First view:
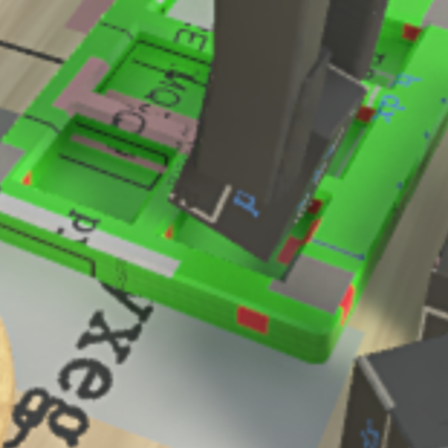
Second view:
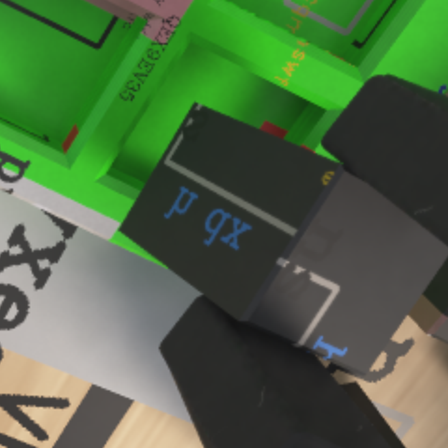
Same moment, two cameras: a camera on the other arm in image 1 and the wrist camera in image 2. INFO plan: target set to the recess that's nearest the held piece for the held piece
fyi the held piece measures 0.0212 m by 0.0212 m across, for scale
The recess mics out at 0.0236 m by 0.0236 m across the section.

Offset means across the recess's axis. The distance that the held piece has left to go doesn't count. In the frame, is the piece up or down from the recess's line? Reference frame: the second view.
It's down from the line in the frame.
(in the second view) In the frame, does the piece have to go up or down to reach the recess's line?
It has to go up in the frame.
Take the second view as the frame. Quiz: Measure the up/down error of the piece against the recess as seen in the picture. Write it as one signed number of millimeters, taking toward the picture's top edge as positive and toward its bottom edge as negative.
-5.1 mm
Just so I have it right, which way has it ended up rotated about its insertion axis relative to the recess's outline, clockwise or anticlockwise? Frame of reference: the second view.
Clockwise
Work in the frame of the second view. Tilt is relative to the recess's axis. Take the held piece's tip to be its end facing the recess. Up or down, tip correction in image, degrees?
Up 3°
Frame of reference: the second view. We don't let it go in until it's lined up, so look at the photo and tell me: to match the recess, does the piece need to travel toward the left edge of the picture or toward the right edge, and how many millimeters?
Toward the right edge, 2.2 mm
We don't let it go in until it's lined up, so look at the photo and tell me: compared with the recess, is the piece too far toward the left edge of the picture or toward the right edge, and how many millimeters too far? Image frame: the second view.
Toward the left edge, 2.2 mm
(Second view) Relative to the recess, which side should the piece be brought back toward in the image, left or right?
Right
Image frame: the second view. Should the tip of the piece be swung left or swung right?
It should be swung right.
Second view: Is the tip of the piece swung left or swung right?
It's swung left.
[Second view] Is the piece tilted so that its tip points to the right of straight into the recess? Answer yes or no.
no
